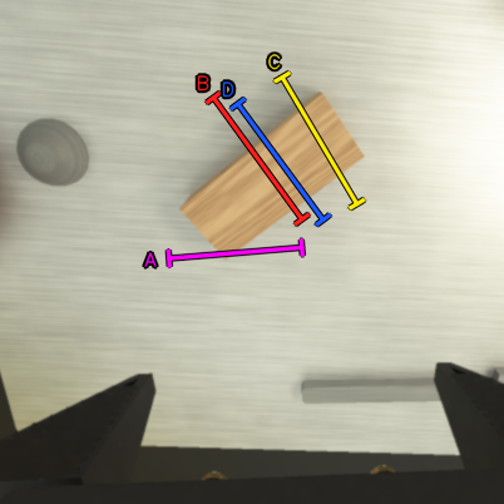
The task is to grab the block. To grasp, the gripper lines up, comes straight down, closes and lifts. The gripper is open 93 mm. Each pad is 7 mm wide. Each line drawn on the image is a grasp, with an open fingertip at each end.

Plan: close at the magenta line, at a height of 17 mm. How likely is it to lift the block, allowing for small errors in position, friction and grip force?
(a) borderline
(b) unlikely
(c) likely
b
